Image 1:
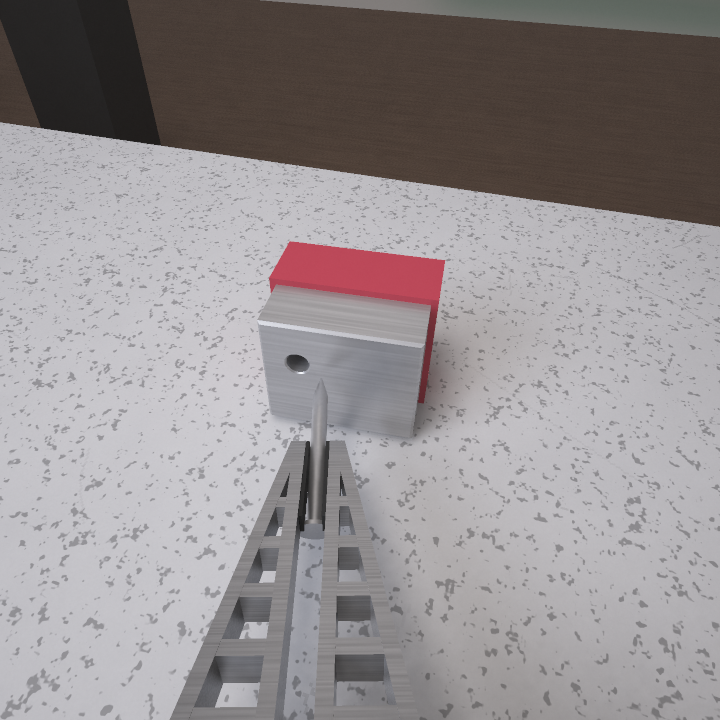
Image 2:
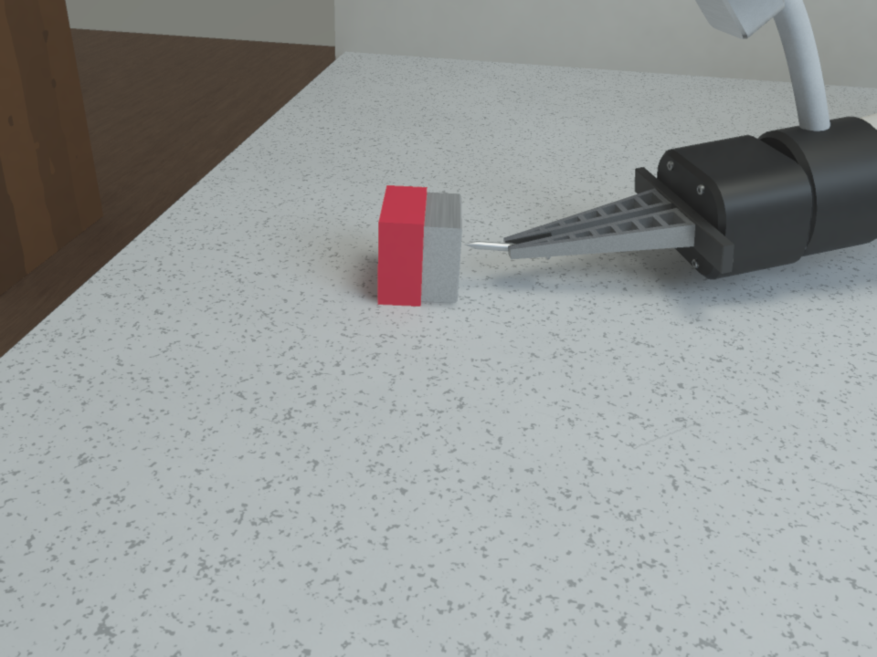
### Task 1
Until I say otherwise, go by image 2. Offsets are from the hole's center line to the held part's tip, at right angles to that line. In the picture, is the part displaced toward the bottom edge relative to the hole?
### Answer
No
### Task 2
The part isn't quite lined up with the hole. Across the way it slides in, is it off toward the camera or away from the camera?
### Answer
away
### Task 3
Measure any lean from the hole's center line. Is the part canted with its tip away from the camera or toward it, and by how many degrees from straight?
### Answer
Tip toward the camera, 14°
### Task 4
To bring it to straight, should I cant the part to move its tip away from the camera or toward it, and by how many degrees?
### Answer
Tip away from the camera, 14°
